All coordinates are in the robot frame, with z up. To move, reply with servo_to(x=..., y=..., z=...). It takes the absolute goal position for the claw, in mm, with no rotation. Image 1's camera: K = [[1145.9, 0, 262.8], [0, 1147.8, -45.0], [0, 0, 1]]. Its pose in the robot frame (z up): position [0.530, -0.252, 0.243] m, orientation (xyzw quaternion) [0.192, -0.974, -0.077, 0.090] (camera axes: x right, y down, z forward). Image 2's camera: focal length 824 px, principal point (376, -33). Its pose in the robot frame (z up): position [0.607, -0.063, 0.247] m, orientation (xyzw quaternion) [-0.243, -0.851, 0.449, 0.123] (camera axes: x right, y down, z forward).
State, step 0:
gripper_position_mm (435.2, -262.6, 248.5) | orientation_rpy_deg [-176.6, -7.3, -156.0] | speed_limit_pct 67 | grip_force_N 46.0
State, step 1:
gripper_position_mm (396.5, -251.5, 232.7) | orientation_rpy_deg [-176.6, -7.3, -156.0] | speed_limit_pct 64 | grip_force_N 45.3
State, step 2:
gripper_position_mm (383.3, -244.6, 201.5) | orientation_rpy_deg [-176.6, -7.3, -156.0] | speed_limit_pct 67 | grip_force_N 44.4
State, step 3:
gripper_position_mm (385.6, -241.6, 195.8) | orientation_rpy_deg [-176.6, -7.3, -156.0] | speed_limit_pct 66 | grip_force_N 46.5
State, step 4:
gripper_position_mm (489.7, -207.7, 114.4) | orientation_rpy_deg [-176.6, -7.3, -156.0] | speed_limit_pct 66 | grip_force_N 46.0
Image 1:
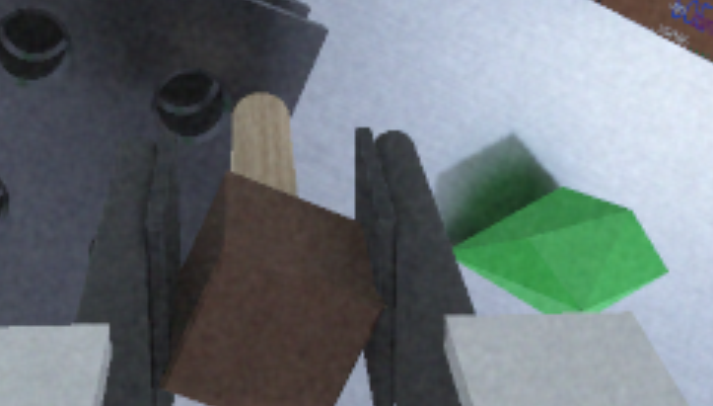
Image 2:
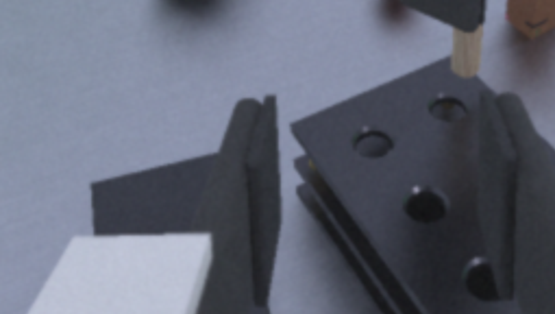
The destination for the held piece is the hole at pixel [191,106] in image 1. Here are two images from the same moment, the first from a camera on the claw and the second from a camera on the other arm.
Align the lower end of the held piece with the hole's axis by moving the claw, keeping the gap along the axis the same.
servo_to(x=498.5, y=-203.6, z=114.4)
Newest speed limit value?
66%
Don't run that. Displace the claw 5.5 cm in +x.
servo_to(x=544.7, y=-207.7, z=114.4)
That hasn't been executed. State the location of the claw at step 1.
(396.5, -251.5, 232.7)
